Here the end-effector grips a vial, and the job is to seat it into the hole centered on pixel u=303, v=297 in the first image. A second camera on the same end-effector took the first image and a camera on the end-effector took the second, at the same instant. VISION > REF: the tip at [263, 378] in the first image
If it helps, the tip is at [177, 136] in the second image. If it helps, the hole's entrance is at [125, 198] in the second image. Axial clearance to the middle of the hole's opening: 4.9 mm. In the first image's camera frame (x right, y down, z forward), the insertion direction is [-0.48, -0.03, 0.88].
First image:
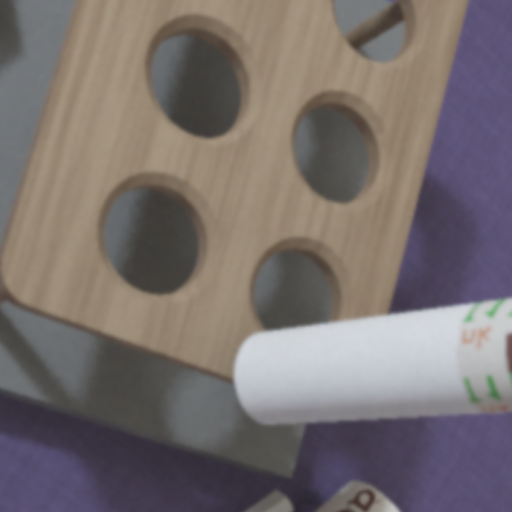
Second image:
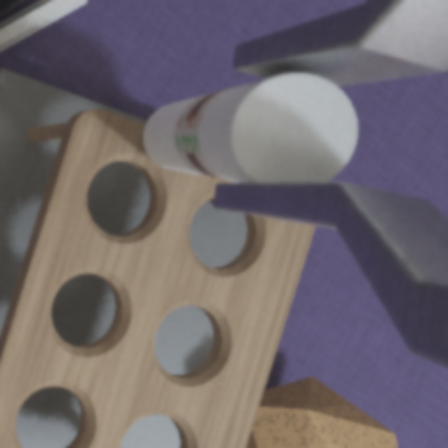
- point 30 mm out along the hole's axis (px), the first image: [384, 280]
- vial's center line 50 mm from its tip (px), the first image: [483, 358]
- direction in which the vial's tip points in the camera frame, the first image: [-0.76, 0.03, 0.65]
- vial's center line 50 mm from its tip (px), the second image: [218, 135]
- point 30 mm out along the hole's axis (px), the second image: [183, 202]
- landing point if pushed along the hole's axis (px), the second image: [167, 137]
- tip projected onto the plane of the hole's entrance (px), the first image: [252, 379]

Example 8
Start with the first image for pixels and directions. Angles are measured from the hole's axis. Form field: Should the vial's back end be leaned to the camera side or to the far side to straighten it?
The back end should be leaned 20.7° to the camera side.

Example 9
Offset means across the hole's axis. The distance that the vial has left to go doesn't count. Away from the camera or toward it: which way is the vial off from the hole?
toward

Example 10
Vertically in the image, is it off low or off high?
Low

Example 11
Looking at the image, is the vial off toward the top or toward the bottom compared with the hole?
It's off toward the bottom of the image.

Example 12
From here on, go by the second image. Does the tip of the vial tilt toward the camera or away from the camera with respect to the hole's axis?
away

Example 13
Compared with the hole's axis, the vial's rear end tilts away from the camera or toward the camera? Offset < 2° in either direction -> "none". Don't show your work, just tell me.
toward
